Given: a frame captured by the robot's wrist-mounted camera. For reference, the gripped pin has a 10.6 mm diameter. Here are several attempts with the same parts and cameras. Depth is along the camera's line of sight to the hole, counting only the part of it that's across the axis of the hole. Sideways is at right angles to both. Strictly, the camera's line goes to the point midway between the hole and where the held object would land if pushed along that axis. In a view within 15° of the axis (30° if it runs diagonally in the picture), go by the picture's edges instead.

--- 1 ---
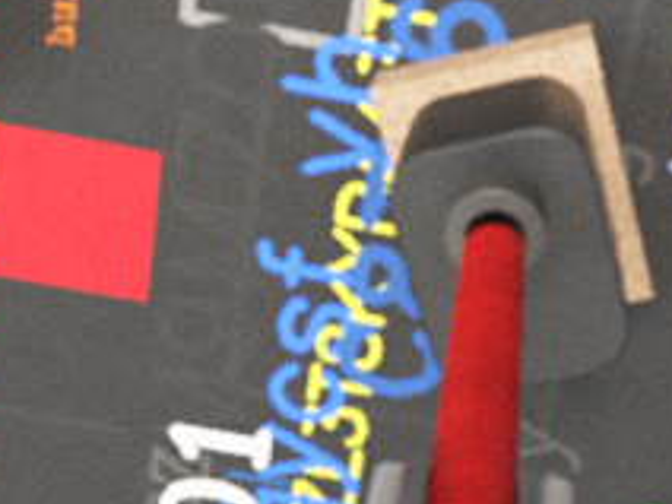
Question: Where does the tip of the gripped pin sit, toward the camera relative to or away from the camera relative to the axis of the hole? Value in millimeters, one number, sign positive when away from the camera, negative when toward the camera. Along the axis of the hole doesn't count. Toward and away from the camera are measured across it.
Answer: 0
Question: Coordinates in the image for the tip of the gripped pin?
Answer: [494, 252]
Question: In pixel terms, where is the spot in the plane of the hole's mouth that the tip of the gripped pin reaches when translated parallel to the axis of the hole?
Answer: [495, 238]
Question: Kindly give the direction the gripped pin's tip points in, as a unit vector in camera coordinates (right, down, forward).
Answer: [0.03, -0.32, 0.95]

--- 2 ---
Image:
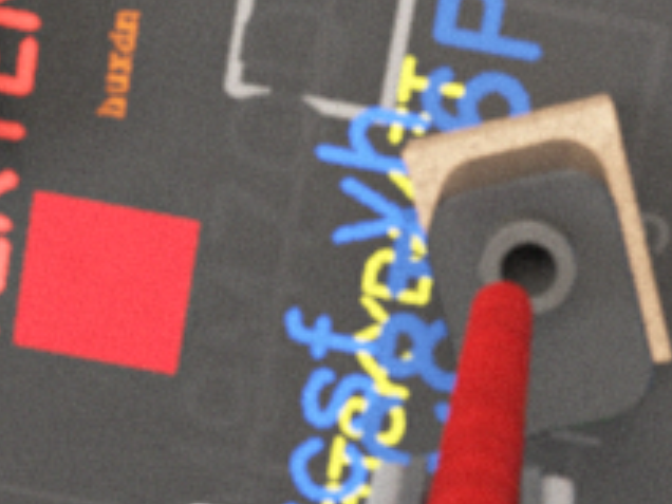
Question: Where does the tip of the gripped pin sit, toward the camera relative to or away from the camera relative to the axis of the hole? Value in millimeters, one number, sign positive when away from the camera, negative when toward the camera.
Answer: 3
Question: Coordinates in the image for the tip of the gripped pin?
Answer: [502, 311]
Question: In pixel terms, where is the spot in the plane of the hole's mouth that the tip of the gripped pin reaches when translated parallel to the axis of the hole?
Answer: [504, 282]
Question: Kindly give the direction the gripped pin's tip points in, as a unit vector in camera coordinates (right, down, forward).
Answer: [0.05, -0.14, 0.99]

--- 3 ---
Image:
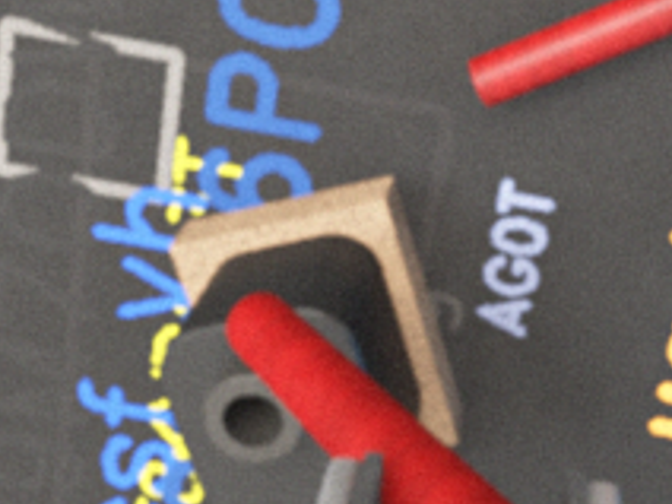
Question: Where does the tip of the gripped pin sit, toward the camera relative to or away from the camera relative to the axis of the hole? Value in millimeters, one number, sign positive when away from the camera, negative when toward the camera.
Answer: -24
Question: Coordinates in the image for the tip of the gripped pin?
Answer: [258, 324]
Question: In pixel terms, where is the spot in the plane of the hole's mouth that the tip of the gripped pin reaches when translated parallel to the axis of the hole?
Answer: [271, 297]
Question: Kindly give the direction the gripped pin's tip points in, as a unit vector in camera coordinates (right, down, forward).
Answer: [-0.54, -0.13, 0.83]

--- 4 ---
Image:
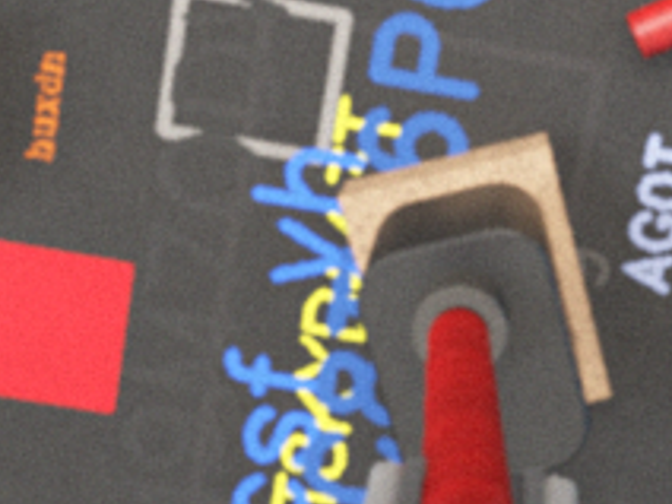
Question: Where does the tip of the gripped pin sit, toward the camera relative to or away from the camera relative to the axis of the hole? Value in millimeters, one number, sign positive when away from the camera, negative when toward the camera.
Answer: -5
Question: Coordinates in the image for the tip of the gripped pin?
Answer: [458, 339]
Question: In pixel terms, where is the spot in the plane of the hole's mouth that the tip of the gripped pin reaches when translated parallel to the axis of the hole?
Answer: [461, 310]
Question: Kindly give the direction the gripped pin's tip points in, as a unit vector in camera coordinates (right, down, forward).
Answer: [-0.07, -0.05, 1.00]

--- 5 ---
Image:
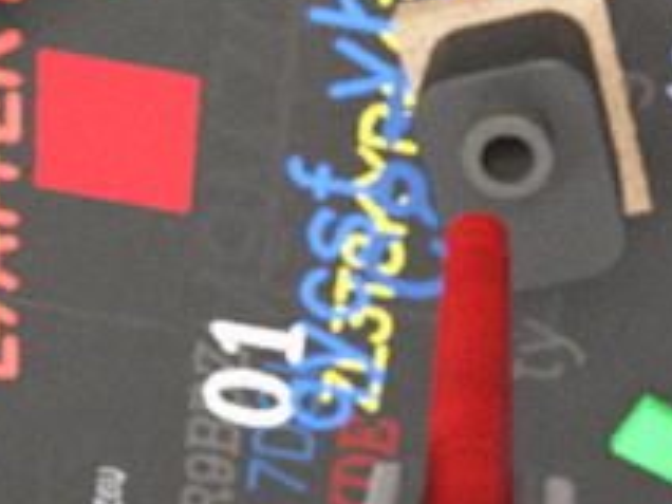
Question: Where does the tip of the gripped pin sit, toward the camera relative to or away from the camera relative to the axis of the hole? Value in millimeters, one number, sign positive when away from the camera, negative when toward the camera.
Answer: 1
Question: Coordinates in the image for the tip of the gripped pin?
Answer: [477, 239]
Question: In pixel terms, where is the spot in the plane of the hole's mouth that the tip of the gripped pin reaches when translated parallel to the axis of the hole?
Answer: [487, 160]
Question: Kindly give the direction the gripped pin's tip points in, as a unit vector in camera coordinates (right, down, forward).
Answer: [-0.01, -0.36, 0.93]

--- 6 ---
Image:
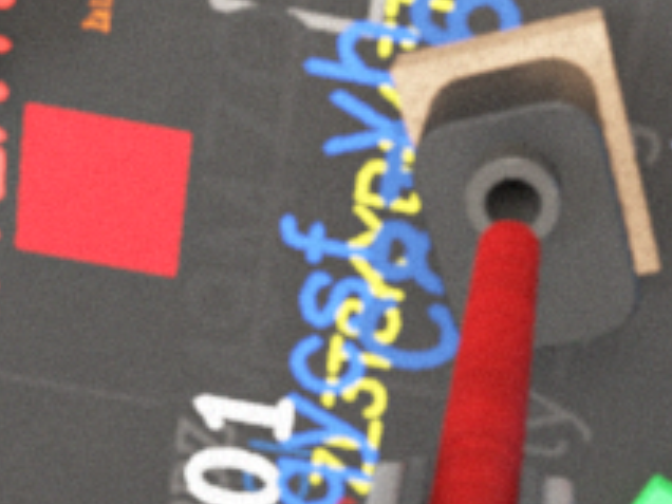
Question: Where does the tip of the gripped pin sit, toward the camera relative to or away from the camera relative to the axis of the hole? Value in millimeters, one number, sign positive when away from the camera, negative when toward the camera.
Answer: 0
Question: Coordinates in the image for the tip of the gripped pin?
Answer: [509, 248]
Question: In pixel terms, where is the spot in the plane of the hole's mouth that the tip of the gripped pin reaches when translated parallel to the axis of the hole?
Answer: [512, 204]
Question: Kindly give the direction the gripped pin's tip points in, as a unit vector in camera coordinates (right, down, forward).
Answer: [0.07, -0.33, 0.94]

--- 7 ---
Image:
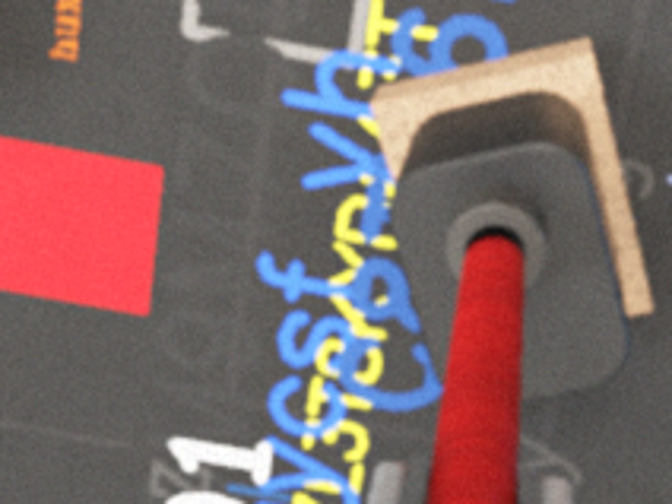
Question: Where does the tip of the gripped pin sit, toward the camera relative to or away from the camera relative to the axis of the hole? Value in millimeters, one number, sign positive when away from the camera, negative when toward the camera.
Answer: 0
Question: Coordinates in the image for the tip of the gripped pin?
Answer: [494, 267]
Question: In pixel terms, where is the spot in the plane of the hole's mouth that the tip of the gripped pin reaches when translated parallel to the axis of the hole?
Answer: [495, 253]
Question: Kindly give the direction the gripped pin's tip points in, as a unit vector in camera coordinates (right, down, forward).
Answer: [0.03, -0.27, 0.96]

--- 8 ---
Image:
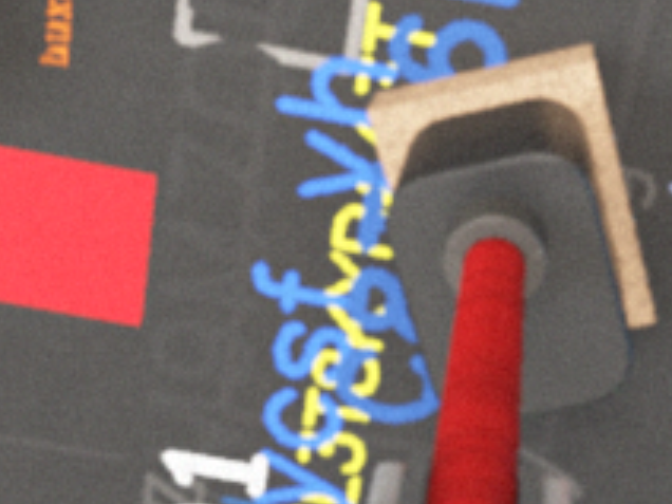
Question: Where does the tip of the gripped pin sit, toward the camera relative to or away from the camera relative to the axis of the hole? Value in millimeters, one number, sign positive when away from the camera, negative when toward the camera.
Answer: 0
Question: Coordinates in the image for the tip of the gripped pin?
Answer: [494, 267]
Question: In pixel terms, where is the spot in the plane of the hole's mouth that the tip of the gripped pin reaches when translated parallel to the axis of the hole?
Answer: [494, 266]
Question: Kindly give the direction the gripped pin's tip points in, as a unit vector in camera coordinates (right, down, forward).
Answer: [0.03, -0.27, 0.96]
